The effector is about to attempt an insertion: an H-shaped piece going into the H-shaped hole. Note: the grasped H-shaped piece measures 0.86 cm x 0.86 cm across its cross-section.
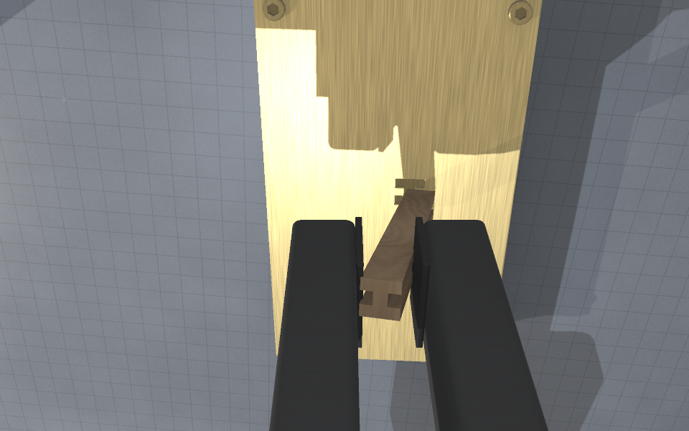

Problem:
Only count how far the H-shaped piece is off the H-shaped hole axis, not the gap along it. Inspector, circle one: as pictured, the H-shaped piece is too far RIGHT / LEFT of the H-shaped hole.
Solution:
Right
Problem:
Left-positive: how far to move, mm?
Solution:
3.0 mm
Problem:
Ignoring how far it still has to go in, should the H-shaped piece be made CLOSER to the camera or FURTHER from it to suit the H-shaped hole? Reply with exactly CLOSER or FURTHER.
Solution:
CLOSER
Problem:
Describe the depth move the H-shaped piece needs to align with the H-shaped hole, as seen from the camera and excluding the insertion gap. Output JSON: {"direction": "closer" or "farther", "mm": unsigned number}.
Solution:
{"direction": "closer", "mm": 3.2}
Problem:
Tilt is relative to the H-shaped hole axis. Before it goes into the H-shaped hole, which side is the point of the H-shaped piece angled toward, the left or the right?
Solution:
It's angled toward the right.
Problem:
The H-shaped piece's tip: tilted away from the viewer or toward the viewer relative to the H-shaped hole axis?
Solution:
away
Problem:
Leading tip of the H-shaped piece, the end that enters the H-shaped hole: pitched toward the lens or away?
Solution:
Away
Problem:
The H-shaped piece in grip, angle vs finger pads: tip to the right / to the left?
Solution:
right
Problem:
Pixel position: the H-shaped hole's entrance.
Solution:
(409, 192)
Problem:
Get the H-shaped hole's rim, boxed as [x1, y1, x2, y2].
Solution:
[394, 179, 424, 205]
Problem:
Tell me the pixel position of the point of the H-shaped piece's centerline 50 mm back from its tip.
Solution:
(397, 258)
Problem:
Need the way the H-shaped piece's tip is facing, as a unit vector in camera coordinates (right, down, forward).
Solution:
[0.22, -0.28, 0.94]
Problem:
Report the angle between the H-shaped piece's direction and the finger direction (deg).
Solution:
21.4°
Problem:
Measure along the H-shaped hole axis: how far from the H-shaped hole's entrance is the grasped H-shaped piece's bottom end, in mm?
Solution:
1.8 mm
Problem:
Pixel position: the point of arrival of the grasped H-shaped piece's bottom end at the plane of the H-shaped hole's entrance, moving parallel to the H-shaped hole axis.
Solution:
(419, 200)
